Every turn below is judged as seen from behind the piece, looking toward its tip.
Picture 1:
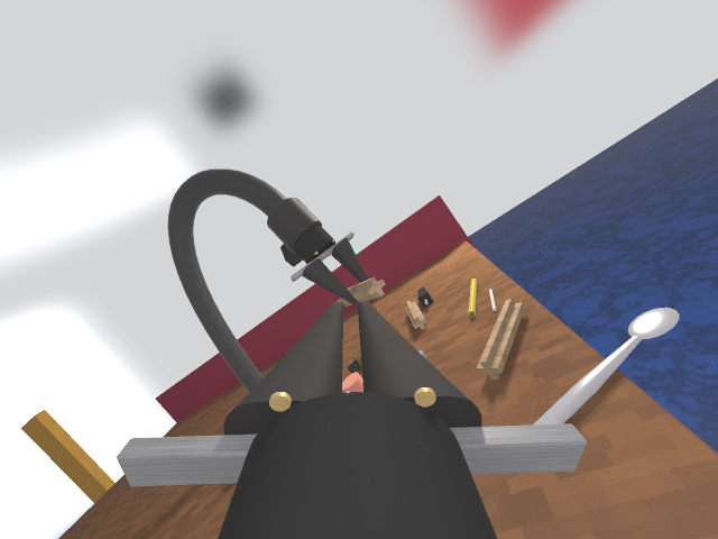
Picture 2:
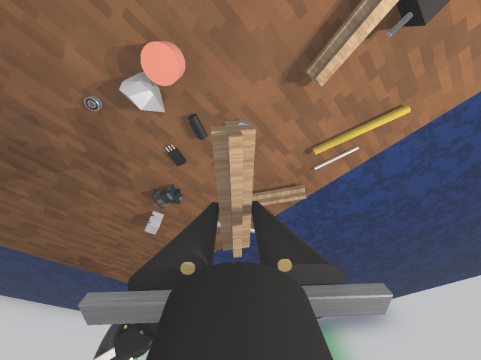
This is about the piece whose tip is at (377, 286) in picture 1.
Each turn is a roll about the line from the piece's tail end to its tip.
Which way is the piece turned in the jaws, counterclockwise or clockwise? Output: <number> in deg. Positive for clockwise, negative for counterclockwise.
-6
